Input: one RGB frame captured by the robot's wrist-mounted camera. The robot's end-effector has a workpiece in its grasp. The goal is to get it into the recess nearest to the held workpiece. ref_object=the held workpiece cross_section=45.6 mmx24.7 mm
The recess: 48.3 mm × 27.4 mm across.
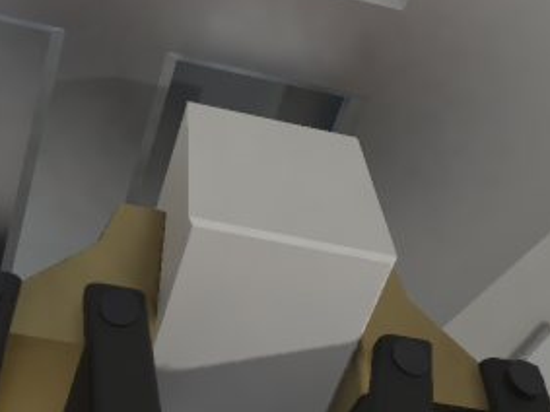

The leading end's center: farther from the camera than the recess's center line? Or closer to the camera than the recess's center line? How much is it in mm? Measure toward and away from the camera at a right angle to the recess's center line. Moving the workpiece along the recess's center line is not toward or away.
1.0 mm closer

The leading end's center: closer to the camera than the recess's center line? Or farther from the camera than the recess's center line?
closer

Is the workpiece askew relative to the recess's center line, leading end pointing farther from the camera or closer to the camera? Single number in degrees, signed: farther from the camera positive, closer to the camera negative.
0.5

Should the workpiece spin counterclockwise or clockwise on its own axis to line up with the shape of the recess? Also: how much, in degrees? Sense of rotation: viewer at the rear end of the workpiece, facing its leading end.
0.0°

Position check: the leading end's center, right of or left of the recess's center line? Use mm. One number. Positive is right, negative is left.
0.7

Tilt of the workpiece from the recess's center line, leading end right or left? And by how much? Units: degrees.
0.1° left
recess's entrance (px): [223, 213]
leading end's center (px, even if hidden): [229, 244]
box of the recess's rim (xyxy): [106, 66, 353, 337]
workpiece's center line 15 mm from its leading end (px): [235, 318]
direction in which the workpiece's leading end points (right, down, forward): [-0.05, -0.41, 0.91]
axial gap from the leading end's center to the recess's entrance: 8.5 mm
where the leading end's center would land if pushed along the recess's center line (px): [227, 208]
